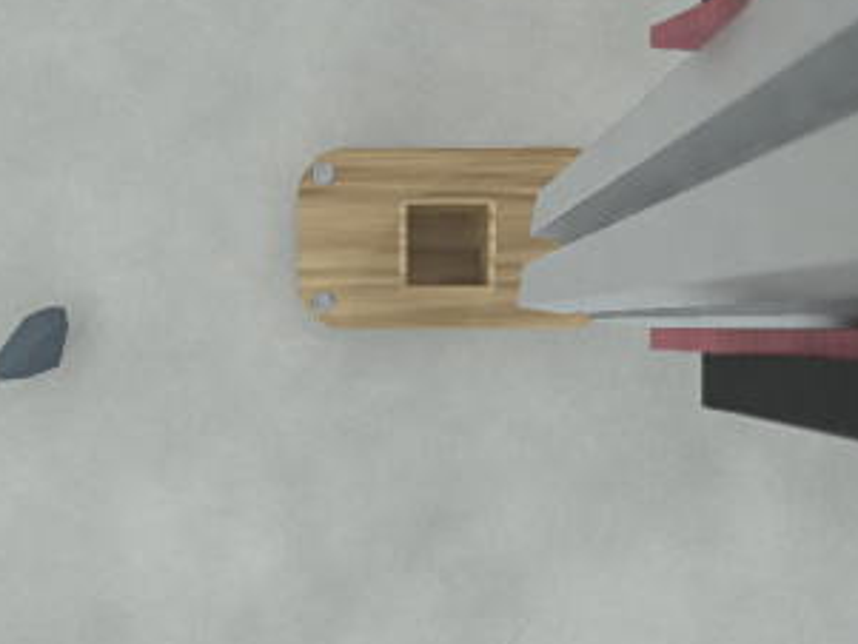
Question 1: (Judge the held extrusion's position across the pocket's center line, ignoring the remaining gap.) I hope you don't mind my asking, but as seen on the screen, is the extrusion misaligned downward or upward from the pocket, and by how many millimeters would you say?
Downward, 5 mm
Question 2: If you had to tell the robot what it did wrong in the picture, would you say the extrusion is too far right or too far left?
I'd say it's too far right.
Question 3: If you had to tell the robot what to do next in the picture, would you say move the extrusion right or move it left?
I'd say move it left.
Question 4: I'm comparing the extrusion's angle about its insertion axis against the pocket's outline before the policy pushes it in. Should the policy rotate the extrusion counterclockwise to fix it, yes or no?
Yes.
